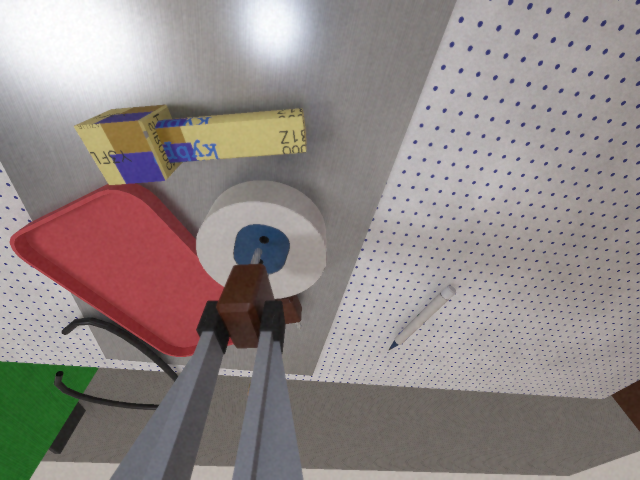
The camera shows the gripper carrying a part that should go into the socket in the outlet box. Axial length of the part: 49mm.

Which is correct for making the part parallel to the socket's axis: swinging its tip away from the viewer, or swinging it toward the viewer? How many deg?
1° toward
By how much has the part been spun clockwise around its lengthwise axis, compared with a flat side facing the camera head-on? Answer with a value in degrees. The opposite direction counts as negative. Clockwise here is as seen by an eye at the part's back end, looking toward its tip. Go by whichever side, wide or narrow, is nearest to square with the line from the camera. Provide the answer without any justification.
-25
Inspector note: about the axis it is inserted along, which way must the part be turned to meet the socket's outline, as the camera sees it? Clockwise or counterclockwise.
clockwise
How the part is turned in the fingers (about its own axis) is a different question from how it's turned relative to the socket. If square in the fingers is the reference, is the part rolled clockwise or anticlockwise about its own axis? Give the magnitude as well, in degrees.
5° anticlockwise
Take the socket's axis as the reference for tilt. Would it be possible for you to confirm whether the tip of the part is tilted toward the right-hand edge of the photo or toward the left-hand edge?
It is tilted toward the right-hand edge.
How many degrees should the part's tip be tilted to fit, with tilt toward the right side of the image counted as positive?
-3°
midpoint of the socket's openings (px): (261, 251)
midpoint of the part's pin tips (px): (262, 262)
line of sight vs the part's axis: 43°
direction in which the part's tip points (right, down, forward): [0.03, -0.59, 0.80]
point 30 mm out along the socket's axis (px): (252, 287)
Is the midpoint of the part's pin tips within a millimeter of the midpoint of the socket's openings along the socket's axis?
no
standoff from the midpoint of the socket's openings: 7.7 mm
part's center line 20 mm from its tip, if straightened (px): (256, 287)
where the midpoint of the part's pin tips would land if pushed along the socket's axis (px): (264, 254)
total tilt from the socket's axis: 3°
